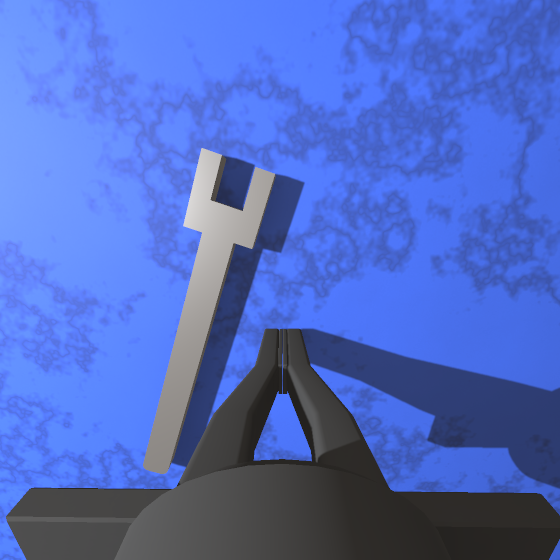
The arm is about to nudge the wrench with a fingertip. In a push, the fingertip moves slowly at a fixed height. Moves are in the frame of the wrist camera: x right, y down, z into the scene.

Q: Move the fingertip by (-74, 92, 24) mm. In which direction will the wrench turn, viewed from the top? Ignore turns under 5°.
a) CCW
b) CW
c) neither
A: c
